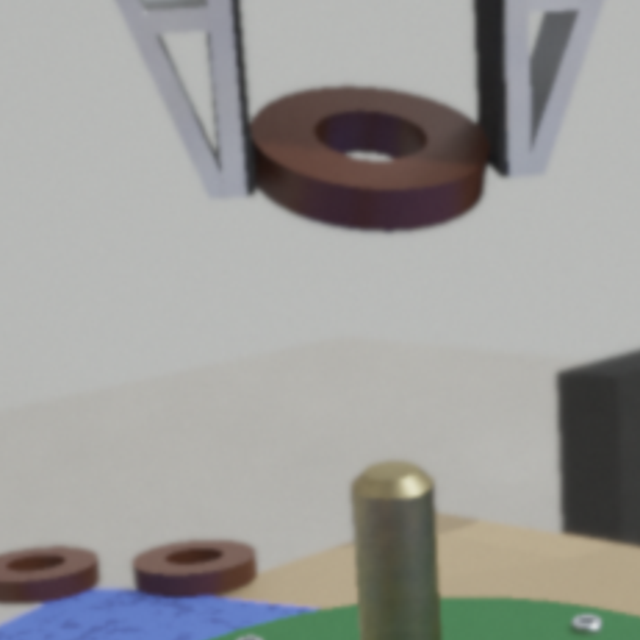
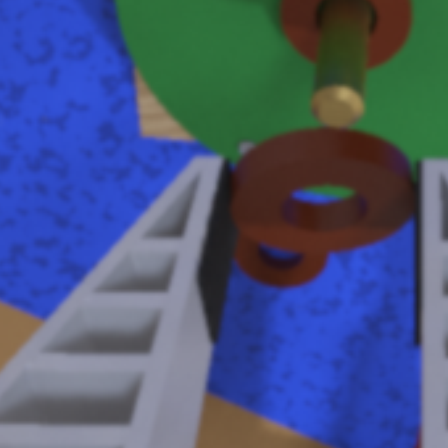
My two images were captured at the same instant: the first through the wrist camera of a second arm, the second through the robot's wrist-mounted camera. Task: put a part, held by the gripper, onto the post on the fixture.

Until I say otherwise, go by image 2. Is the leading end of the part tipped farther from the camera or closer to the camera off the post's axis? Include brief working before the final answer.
If it were straight, the part would be seen about 42° from end-on
It's seen about 57° from end-on
Its rear end leans 57 - 42 = 15° farther from the camera, so its leading end points closer to the camera
=> closer

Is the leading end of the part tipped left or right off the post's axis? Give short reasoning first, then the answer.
Leading end at (322, 178)
10 mm back along its center line: (325, 236)
If it were straight, that would be at (317, 225)
The difference has a component of 9.1 px right
At about 6.93 px/mm, that's 9.1 / 6.93 = 1.3 mm
Its rear end leans asin(1.3 / 10) = 7° that way, so its leading end points left
=> left

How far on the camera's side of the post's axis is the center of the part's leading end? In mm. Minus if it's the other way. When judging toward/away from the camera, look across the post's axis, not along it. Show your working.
Image 2: leading end at (322, 178), post at (336, 113)
Image 1: leading end at (367, 178), post at (391, 470)
Let g be the gap along the axis, d the offset away from image 2's camera, and s the offset to the right in image 2
s ≈ -1.1 mm
In image 2 it looks 10.0 mm out along the axis: 0.62 g + 0.79 d = 10.0
In image 1 it looks 33.8 mm out along the axis: 0.94 g - 0.34 d - 0.01 s = 33.8
Solving: g = 31.6 mm, d = -12.1 mm
=> +12.1
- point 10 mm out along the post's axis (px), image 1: (386, 387)
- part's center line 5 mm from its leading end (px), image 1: (370, 138)
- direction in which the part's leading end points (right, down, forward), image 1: [-0.10, 0.81, 0.58]
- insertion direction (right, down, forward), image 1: [0.04, 0.93, 0.36]
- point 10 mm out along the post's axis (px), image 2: (332, 148)
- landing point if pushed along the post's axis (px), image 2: (336, 58)
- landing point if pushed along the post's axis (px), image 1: (382, 436)
